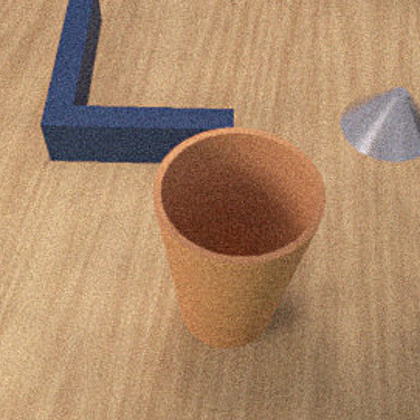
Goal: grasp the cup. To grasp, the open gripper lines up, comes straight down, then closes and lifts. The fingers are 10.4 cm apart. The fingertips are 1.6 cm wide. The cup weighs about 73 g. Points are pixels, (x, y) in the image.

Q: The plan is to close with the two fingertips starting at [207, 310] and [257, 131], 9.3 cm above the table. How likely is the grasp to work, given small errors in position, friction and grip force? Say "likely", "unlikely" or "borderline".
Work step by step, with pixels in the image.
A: Way in: clear.
The fingers overlap it by 1.6 cm from their tips.
Width at the pads: 7.4 cm
Once gripped, the pads press on it head-on.
Weight: about 73 g
Center of mass: [231, 259], 0.2 cm horizontally from the middle of where it's gripped
The pads can hold that.
Answer: likely
